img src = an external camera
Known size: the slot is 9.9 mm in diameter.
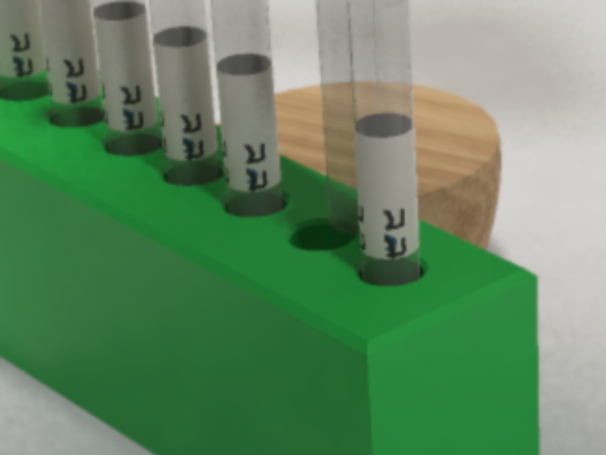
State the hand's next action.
Move the held test tube 6 mm to the left and 3 mm nearer to the camera. Then slide it straight in.
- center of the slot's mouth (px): (320, 234)
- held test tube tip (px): (357, 222)
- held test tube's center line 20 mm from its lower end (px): (350, 103)
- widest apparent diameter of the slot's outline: 64 px
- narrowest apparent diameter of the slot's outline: 29 px
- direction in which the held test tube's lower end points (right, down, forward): [0.04, 0.86, 0.51]
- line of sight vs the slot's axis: 63°

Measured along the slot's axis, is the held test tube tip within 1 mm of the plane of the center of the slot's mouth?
yes
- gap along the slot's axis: 0 mm
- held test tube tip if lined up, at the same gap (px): (320, 233)
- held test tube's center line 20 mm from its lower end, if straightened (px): (350, 103)
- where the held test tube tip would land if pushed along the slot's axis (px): (357, 223)
